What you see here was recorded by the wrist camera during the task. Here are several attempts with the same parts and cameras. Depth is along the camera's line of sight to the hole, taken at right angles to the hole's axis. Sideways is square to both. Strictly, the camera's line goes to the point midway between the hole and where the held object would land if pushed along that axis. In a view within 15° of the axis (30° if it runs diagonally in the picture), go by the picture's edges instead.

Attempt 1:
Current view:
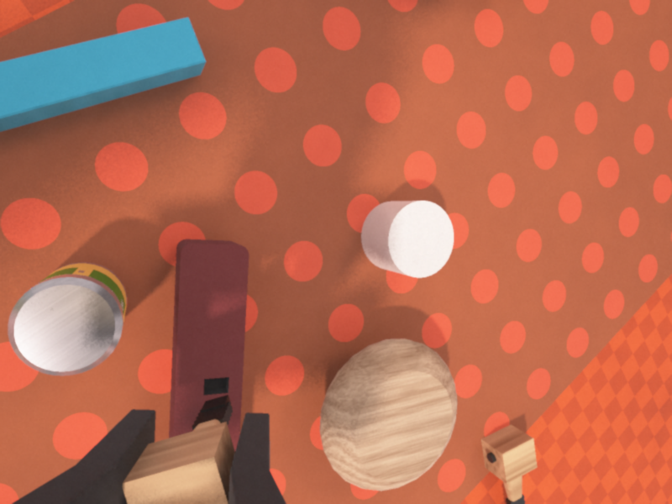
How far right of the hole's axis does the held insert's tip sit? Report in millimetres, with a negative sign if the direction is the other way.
-1.4

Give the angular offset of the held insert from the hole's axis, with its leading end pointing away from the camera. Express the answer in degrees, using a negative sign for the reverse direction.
+7
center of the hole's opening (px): [216, 386]
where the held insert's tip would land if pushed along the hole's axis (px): [214, 392]
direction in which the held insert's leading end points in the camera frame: [-0.07, -0.07, 1.00]

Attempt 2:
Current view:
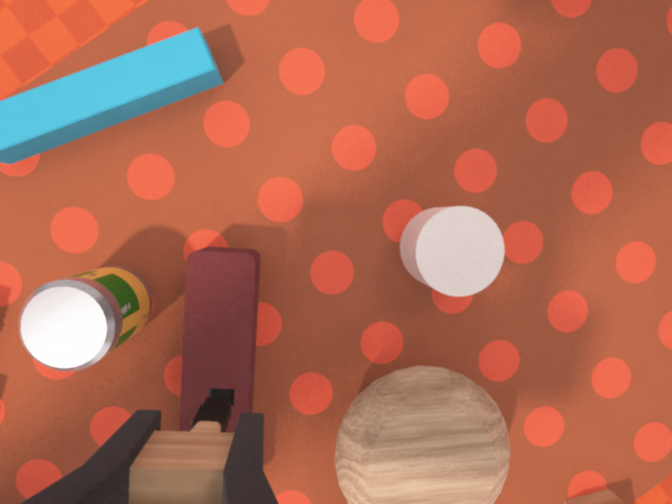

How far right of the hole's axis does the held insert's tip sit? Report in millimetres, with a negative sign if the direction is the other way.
0.0

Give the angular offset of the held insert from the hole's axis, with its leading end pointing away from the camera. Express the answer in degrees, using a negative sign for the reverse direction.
0
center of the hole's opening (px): [221, 397]
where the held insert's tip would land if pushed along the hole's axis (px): [221, 397]
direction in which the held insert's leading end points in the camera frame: [-0.07, -0.07, 1.00]

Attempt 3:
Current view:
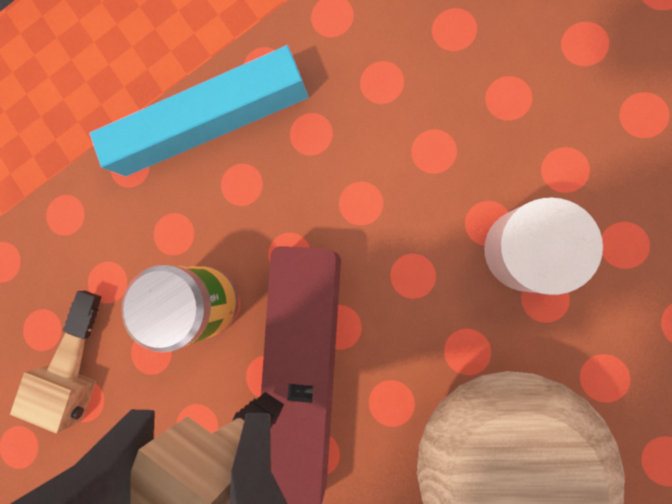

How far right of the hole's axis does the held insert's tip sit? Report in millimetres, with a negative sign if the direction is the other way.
-8.9

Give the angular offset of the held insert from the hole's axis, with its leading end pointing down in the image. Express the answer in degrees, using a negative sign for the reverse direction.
-9
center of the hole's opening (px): [300, 393]
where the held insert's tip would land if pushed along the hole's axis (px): [277, 397]
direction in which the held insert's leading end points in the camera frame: [0.35, -0.10, 0.93]

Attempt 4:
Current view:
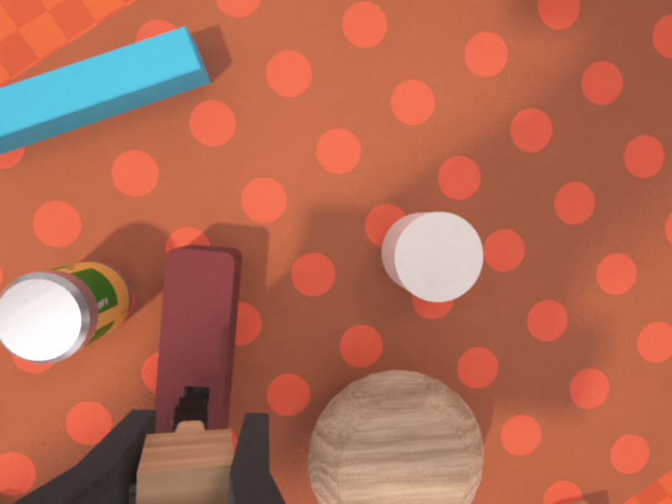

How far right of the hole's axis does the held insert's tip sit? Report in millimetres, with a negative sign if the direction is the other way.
0.0
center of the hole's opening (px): [196, 395]
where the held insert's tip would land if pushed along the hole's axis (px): [196, 394]
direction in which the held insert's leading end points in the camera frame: [-0.27, -0.09, 0.96]

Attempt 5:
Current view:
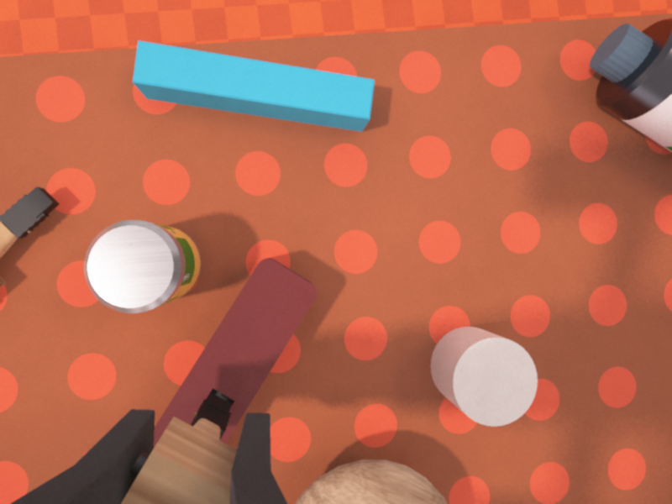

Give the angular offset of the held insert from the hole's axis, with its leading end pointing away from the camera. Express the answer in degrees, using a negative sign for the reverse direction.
-5
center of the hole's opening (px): [219, 402]
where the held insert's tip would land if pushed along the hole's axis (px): [219, 401]
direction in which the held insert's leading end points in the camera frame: [-0.07, -0.07, 1.00]

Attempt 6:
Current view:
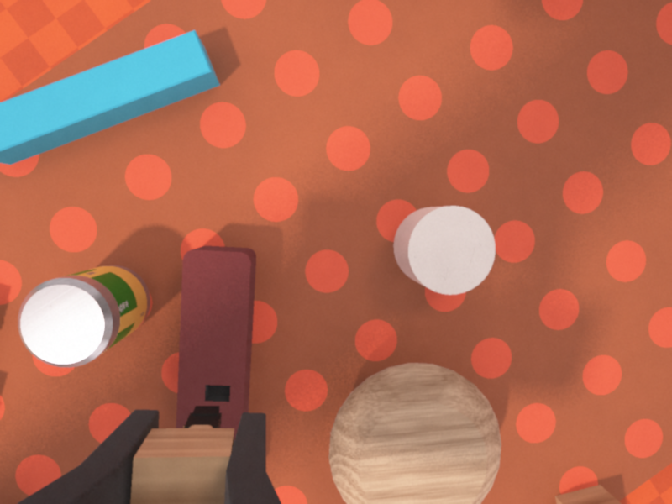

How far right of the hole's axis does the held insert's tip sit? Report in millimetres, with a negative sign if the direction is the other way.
-0.4

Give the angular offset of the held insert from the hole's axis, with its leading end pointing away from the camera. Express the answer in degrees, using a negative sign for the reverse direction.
+7
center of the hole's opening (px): [217, 393]
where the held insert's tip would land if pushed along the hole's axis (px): [212, 401]
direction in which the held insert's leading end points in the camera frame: [-0.15, 0.03, 0.99]

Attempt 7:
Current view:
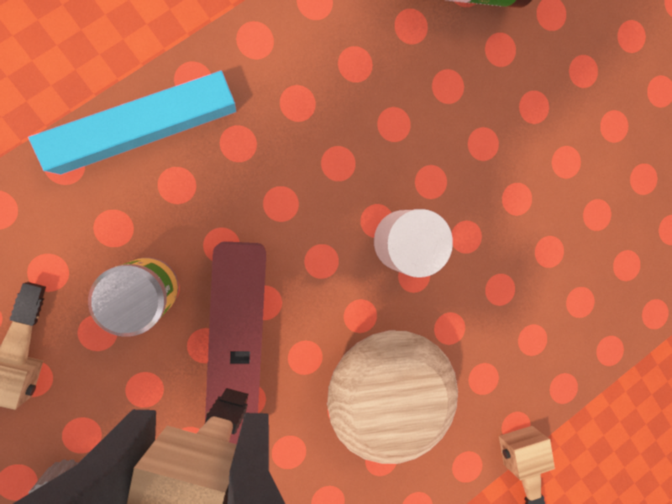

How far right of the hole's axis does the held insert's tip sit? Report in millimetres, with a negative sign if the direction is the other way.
+0.1

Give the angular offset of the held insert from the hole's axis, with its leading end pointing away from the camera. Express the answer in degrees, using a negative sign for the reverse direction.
-7
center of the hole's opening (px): [239, 357]
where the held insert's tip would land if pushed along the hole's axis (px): [240, 351]
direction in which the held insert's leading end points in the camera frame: [0.06, -0.15, 0.99]

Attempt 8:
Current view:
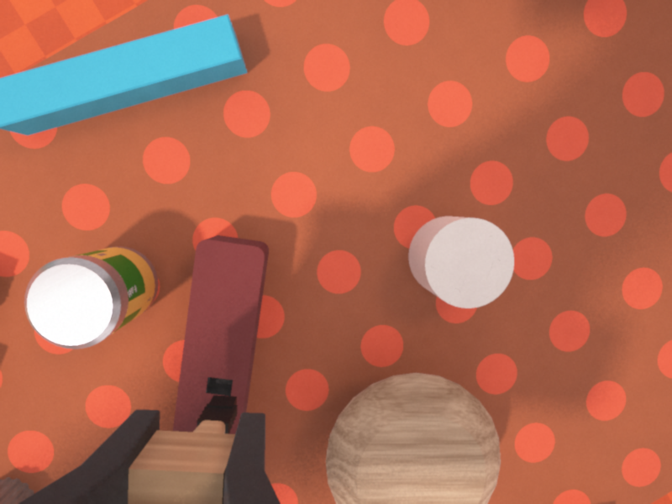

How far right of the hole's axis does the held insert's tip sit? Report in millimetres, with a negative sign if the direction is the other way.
+4.4
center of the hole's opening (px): [219, 386]
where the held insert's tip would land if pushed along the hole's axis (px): [228, 393]
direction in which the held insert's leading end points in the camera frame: [-0.02, -0.09, 1.00]
